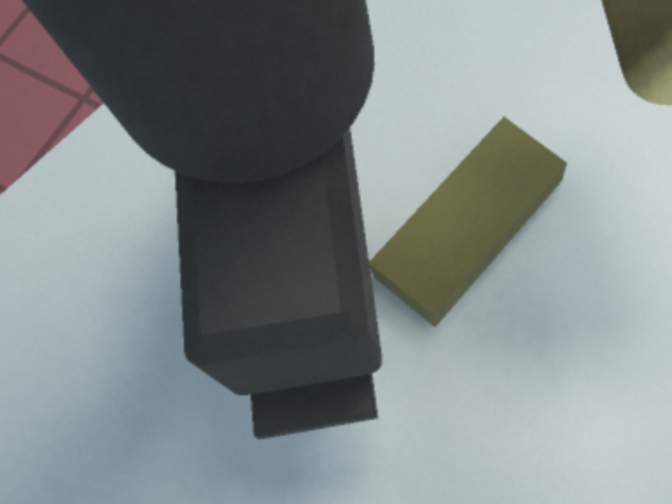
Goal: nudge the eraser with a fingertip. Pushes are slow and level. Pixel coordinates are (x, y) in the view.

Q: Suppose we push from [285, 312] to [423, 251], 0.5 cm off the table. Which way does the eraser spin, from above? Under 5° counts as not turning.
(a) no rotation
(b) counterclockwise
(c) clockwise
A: a
